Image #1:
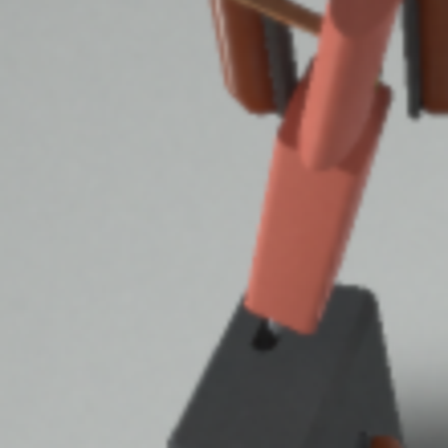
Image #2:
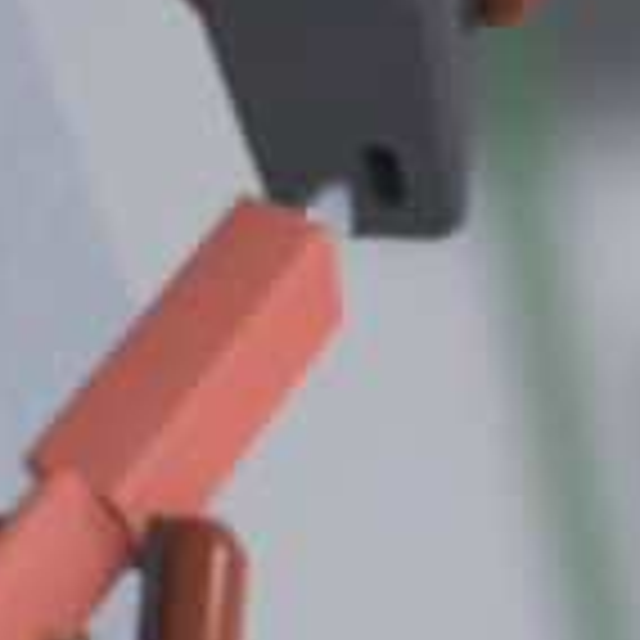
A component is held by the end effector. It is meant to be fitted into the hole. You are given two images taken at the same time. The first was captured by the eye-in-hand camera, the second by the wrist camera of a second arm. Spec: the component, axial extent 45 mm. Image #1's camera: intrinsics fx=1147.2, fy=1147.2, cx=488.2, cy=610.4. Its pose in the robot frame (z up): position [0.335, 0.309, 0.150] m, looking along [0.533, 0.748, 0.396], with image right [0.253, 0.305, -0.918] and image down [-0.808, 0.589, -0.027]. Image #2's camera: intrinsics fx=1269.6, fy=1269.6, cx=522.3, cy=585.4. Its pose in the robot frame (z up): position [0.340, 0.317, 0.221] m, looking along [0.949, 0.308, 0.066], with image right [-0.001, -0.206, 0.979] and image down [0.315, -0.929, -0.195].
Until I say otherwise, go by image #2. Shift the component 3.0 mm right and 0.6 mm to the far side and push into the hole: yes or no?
No. Swing the component's tail end 25 degrees right and 5 degrees to the far side, pivoting on its leading end. Then make that move, and guide it straight in.
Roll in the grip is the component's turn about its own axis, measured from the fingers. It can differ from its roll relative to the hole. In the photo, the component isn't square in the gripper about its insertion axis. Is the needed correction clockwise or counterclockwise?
Counterclockwise
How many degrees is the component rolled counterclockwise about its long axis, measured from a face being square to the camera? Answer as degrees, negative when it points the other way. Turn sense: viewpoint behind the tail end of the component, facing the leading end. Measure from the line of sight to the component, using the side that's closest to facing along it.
30
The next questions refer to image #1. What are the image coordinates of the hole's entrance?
(271, 328)
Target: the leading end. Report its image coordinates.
(285, 316)
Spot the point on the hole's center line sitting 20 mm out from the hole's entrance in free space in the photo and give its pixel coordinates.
(224, 166)
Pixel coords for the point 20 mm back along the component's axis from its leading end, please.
(315, 197)
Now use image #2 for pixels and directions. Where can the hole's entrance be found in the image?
(382, 177)
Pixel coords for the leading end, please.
(339, 202)
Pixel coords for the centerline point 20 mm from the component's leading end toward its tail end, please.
(186, 397)
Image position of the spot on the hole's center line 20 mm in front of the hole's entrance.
(358, 418)
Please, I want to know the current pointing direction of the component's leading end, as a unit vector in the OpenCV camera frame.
[0.45, -0.78, 0.43]
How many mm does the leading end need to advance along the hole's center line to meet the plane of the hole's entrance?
3.1 mm
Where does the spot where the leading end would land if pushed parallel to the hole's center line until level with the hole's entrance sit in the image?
(343, 166)
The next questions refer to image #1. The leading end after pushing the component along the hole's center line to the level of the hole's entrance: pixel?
(291, 338)
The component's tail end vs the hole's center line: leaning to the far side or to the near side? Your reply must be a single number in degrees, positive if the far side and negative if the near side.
-21
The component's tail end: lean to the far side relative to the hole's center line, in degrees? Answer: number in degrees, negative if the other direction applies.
-21
